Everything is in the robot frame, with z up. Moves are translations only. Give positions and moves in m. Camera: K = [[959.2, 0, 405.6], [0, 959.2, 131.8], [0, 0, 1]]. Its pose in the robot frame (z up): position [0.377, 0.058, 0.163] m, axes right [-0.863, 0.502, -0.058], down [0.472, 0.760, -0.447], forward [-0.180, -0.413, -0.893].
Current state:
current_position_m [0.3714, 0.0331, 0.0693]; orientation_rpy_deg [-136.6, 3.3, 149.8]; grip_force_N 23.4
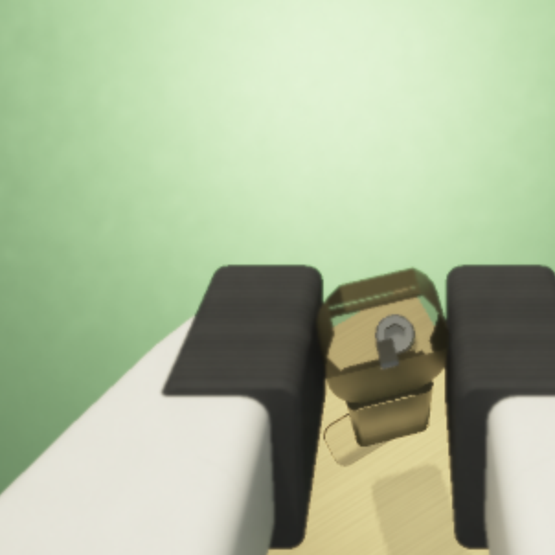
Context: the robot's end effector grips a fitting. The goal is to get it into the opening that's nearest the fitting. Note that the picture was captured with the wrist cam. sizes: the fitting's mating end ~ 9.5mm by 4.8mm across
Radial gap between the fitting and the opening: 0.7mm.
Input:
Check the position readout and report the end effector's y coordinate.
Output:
0.0331 m

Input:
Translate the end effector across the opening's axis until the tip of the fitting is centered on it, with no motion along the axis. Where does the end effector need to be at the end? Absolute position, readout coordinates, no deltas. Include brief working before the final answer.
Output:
Now at [0.3714, 0.0331, 0.0693]
Move by [0.0033, -0.0015, 0.0002]
x: 0.3714 + 0.0033 = 0.3747
y: 0.0331 - 0.0015 = 0.0316
z: 0.0693 + 0.0002 = 0.0695
Answer: [0.3747, 0.0316, 0.0695]
